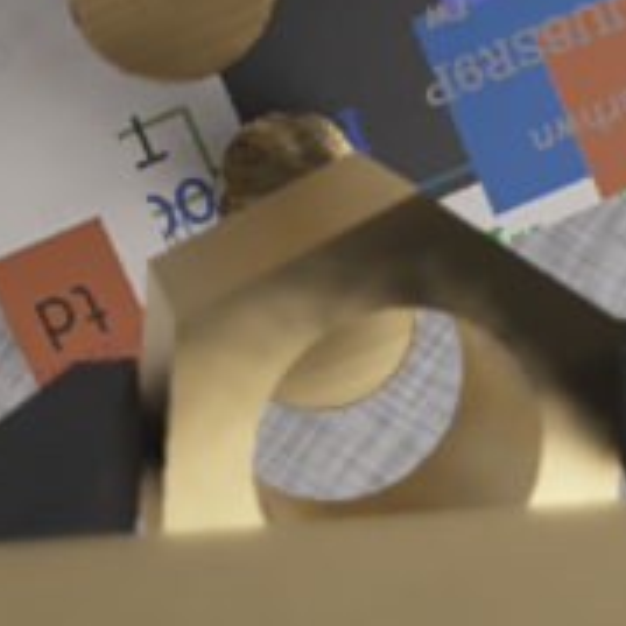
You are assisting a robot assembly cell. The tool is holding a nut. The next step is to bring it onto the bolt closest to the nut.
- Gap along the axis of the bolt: 24.8 mm
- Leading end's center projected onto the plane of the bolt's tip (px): [320, 298]
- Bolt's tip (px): [317, 317]

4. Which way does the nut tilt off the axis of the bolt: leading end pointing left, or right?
Left

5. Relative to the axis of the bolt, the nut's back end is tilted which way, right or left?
Right
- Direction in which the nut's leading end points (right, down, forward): [-0.16, -0.11, 0.98]

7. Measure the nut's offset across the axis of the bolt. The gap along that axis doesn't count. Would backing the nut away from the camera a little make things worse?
No
